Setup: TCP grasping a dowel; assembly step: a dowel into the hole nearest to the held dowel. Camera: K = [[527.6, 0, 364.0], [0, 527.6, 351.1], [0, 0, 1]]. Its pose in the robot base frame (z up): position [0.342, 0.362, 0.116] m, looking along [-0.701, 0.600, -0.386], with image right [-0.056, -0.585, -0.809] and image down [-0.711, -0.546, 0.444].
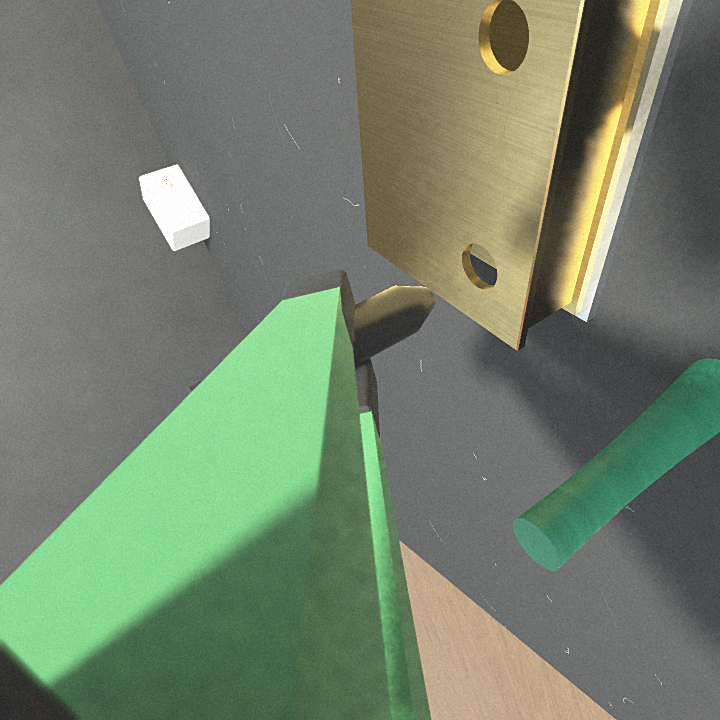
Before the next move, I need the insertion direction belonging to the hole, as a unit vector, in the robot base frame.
[0.00, 0.00, -1.00]

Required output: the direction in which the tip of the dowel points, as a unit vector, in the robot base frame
[-0.01, 0.00, -1.00]

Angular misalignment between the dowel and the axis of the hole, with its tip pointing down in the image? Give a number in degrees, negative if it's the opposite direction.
0

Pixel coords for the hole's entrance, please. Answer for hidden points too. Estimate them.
x=479, y=267

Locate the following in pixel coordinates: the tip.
x=427, y=297

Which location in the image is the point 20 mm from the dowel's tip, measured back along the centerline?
x=362, y=331

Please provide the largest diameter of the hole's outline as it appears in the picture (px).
49 px

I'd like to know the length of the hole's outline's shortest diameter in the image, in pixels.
31 px

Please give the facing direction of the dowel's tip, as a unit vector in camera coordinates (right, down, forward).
[0.81, -0.44, 0.39]

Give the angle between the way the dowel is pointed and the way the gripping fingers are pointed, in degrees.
57°

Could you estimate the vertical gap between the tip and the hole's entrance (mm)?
17.7 mm

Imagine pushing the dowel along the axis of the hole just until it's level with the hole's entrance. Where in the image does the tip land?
x=479, y=270

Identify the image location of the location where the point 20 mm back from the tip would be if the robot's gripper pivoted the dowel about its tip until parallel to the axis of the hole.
x=362, y=332
